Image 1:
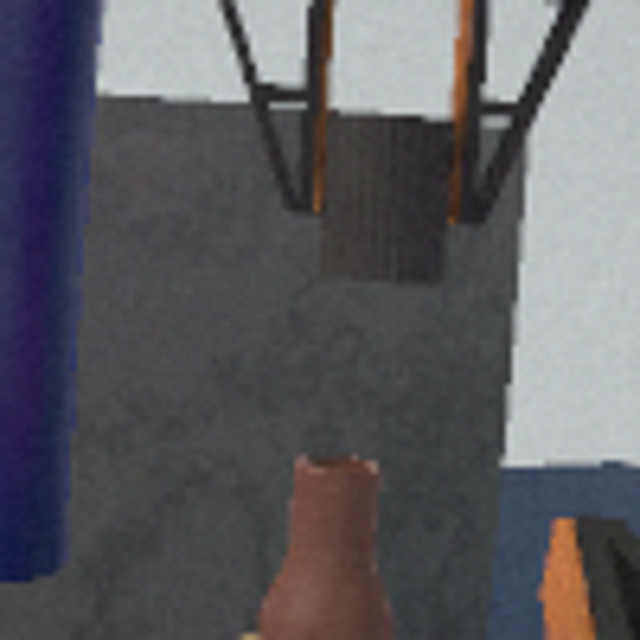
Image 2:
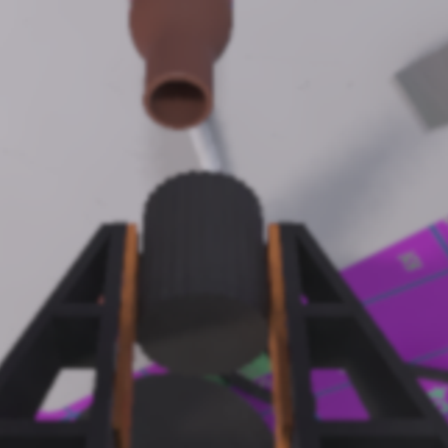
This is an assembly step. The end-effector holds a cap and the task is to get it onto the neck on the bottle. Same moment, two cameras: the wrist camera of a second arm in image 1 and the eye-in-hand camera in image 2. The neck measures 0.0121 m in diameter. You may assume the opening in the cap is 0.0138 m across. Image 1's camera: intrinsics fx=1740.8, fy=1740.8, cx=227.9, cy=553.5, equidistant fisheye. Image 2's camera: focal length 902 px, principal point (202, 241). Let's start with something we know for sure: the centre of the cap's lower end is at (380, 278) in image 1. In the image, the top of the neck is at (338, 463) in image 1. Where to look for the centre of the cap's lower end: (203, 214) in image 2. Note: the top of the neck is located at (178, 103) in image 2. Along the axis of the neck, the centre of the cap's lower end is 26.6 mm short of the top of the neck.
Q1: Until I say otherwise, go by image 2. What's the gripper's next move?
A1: Shift the cap 4.2 mm left. Then guide it straight on.
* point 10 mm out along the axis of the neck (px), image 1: (342, 393)
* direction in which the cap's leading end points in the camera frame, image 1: [-0.05, 0.97, 0.23]
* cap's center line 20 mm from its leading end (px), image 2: (202, 320)
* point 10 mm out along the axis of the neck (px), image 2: (176, 141)
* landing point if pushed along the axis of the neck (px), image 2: (203, 103)
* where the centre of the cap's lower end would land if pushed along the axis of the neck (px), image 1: (367, 465)
